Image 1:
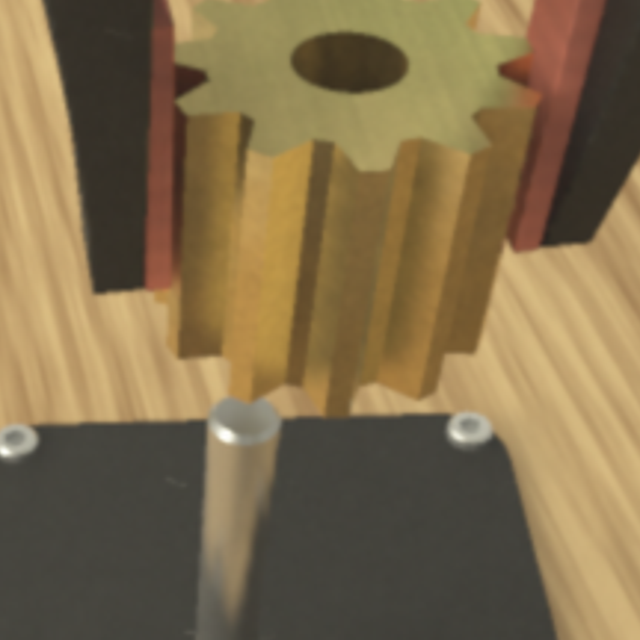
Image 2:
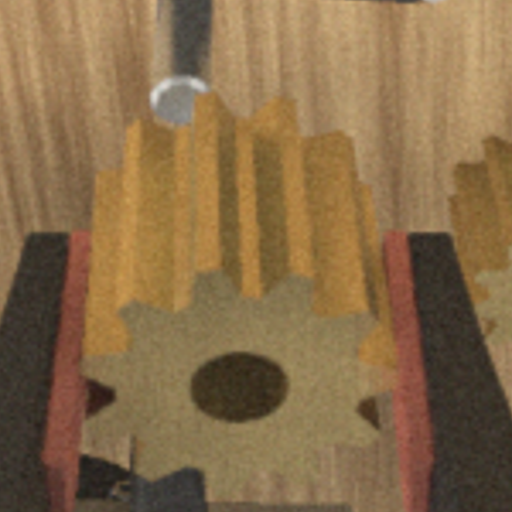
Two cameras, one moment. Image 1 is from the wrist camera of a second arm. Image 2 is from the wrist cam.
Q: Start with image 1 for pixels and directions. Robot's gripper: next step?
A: Tilt the held cog's back end 2.3 degrees towards the camera, pivoting on its leading end. Shift the held cog 5.5 mm left. Then guide it straight on.
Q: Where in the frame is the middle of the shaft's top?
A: (244, 414)
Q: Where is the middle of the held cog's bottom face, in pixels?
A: (317, 305)
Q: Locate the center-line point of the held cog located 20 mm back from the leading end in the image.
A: (344, 100)
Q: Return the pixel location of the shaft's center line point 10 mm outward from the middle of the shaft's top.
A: (251, 334)
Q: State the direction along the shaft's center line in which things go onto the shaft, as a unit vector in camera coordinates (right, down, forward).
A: [0.03, 0.62, 0.78]
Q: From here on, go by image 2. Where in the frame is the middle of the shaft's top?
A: (181, 104)
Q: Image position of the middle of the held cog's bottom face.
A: (232, 200)
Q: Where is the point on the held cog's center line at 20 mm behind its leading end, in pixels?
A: (238, 358)
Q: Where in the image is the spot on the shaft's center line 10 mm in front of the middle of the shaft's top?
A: (179, 169)
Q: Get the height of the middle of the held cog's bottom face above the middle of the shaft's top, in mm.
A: 13.5 mm
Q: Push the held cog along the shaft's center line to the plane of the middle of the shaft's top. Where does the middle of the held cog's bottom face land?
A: (230, 110)
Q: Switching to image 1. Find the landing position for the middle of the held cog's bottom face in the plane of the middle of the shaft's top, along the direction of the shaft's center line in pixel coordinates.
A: (303, 415)
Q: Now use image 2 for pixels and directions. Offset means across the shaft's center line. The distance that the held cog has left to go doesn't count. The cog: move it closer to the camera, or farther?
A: Closer
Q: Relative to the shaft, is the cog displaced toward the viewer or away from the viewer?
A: Away from the viewer
